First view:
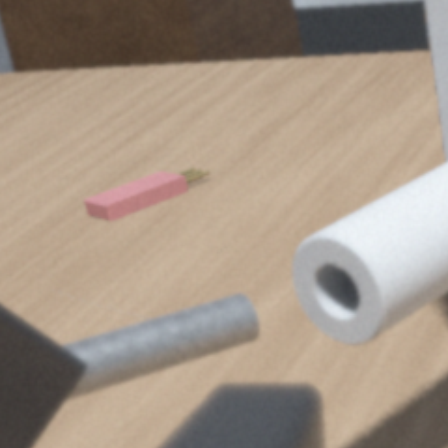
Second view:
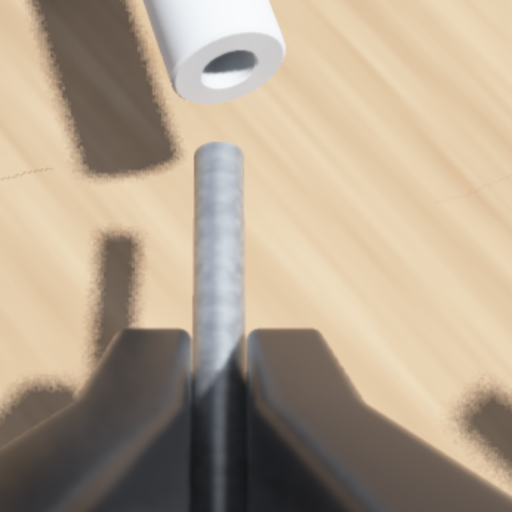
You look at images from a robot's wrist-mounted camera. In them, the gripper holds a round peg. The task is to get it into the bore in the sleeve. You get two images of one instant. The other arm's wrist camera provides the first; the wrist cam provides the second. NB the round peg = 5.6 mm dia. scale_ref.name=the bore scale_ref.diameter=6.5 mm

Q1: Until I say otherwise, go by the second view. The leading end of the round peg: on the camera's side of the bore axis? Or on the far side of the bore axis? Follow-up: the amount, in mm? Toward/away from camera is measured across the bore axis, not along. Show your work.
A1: The second view: tip at (219, 155), bore at (229, 69)
The first view: tip at (246, 317), bore at (336, 291)
Let g be the gap along the axis, d the offset away from the second view's camera, and s the offset to the right in the second view
s ≈ -4.3 mm
In the second view it looks 8.1 mm out along the axis: 0.85 g + 0.53 d + 0.01 s = 8.1
In the first view it looks -2.6 mm across the axis (down is positive): 0.95 d + 0.32 s = -2.6
Solving: g = 10.4 mm, d = -1.3 mm
Answer: 1.3 mm to the camera's side
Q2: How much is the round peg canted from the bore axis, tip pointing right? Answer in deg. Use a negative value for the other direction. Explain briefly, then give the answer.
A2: Tip at (219, 155)
30 mm back along its center line: (219, 409)
If it were straight, that would be at (303, 402)
The difference has a component of 80.3 px left
At about 9.72 px/mm, that's 80.3 / 9.72 = 8.3 mm
Its rear end leans asin(8.3 / 30) = 16° that way, so its tip points right
Answer: +16
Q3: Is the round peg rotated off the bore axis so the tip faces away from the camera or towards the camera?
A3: Away
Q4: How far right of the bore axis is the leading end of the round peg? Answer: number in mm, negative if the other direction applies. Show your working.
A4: Tip at (219, 155), bore at (229, 69)
Gap along the axis ≈ 10.5 mm
Pushed straight in, it lands at (192, 77)
Its miss has a component of 37.9 px left
Scale that way ≈ 8.77 px/mm
Offset = 37.9 / 8.77 = 4.3 mm
Answer: -4.3
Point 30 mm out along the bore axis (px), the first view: (150, 401)
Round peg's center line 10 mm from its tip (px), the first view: (165, 341)
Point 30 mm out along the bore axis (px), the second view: (312, 302)
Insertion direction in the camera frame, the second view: [-0.29, -0.92, 0.26]
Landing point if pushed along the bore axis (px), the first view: (306, 283)
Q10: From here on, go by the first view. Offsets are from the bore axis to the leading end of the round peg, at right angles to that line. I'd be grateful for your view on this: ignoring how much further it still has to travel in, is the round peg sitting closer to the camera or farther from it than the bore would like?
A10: farther
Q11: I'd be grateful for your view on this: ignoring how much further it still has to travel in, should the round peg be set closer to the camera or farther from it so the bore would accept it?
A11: closer
